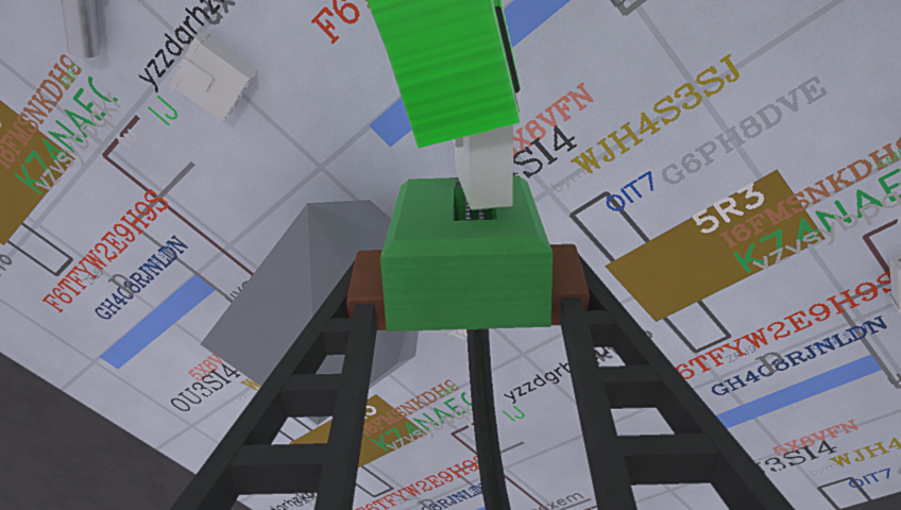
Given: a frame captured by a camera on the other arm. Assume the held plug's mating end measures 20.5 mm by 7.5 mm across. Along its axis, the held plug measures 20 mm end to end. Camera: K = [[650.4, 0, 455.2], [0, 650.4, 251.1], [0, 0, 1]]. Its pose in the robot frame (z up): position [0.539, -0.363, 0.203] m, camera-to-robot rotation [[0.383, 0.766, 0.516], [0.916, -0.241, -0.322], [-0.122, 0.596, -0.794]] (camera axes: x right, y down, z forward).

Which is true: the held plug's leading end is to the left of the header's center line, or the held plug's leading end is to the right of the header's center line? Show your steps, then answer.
Leading end at [481, 187], header at [473, 202]
Gap along the axis ≈ 3.3 mm
Pushed straight in, it lands at [482, 203]
Its miss has a component of 8.3 px right
Scale that way ≈ 5.19 px/mm
Offset = 8.3 / 5.19 = 1.6 mm
So: Right
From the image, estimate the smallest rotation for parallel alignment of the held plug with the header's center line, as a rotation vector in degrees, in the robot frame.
[-2, -5, 1]
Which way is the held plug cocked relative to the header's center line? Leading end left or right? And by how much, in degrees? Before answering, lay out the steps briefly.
Leading end at [481, 187]
10 mm back along its center line: [481, 136]
If it were straight, that would be at [480, 135]
The difference has a component of 0.2 px right
At about 5.46 px/mm, that's 0.2 / 5.46 = 0.0 mm
Its back end leans asin(0.0 / 10) = 0° that way
So: 0 degrees
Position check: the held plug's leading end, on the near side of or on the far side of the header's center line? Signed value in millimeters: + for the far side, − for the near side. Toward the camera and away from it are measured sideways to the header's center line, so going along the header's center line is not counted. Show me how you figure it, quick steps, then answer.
Leading end at [481, 187], header at [473, 202]
Gap along the axis ≈ 3.3 mm
Pushed straight in, it lands at [482, 203]
Its miss has a component of 2.0 px to the near side
Scale that way ≈ 1.61 px/mm
Offset = 2.0 / 1.61 = 1.2 mm
So: -1.2
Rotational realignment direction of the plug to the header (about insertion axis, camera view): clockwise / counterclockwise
clockwise
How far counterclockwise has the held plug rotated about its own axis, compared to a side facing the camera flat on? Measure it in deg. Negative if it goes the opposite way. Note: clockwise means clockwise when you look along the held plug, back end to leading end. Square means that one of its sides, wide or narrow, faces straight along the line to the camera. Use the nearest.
+9
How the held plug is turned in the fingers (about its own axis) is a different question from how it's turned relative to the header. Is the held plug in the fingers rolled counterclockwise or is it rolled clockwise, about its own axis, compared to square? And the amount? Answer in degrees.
Counterclockwise, 13 degrees
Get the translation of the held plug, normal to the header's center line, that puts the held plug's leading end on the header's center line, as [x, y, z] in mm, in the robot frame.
[-0.3, -1.7, -1.0]
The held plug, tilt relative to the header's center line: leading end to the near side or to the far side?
Far side
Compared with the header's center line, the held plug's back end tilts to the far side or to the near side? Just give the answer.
Near side
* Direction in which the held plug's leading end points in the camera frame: [0.03, 0.89, 0.46]
